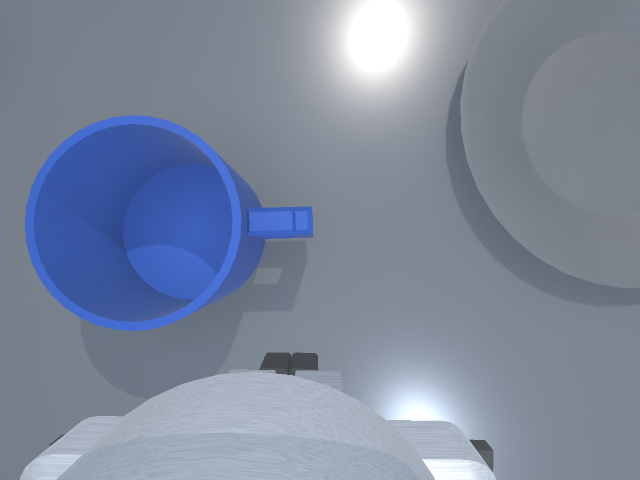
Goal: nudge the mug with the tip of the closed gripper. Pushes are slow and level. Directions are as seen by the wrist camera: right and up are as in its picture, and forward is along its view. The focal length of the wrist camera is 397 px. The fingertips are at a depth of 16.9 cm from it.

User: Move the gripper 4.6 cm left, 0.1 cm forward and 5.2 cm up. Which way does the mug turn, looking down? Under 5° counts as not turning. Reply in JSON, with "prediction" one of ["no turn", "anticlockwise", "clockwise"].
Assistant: {"prediction": "no turn"}
